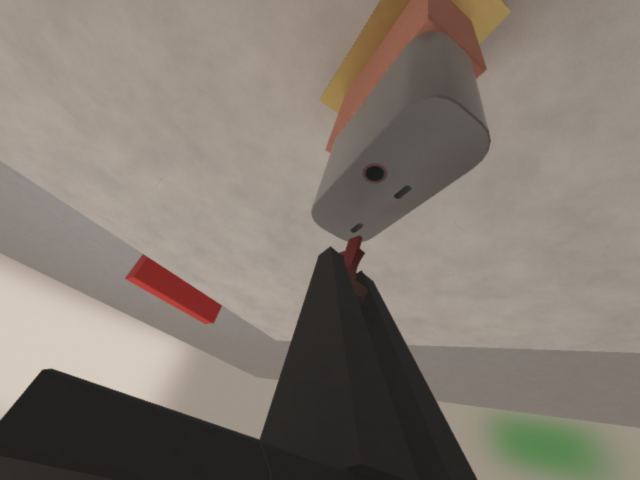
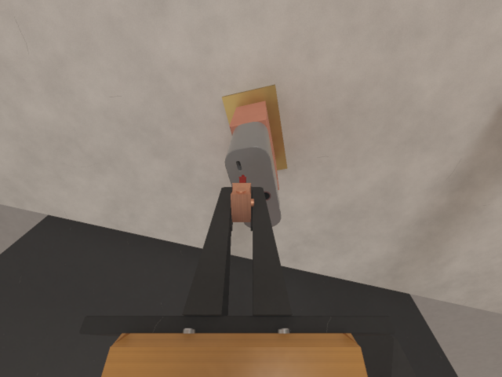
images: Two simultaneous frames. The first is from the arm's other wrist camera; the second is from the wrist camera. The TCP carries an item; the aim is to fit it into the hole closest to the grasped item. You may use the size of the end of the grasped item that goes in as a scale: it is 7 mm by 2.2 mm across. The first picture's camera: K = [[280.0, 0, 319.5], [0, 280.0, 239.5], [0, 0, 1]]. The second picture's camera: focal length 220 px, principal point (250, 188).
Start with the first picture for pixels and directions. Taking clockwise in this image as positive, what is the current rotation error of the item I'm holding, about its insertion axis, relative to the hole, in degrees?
+12°
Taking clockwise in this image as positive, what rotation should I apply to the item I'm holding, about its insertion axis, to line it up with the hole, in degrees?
-12°
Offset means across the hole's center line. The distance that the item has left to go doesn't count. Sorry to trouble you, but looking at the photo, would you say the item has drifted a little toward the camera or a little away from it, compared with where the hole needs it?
toward
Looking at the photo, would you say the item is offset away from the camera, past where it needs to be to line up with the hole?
No
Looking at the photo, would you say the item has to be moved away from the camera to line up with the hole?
Yes
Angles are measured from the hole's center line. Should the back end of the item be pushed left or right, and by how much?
Right, 5°
